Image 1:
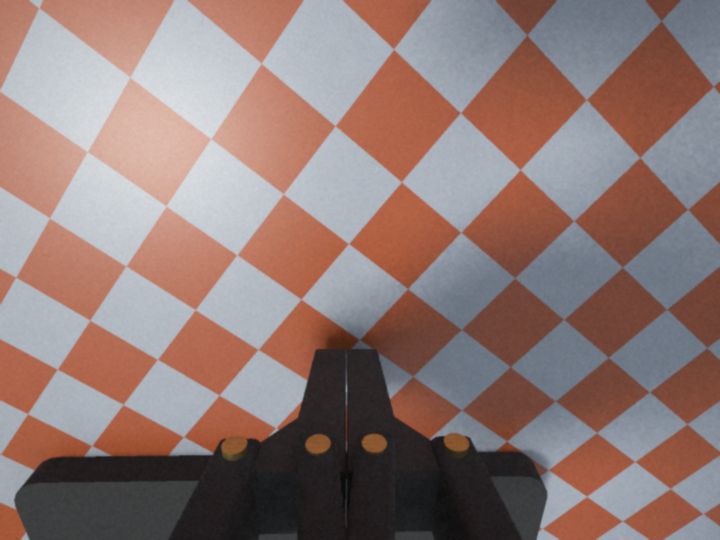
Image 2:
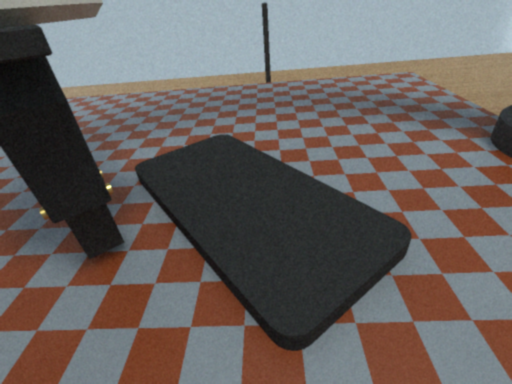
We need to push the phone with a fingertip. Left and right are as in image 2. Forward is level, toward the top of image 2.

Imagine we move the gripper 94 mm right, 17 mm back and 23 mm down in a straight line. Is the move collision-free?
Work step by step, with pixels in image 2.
Path of the gripper's tip: (103, 241) to (301, 292)
Height above the table: 5 mm to -18 mm
After 22 mm, a finger hits the table at (125, 251).
Answer: No.
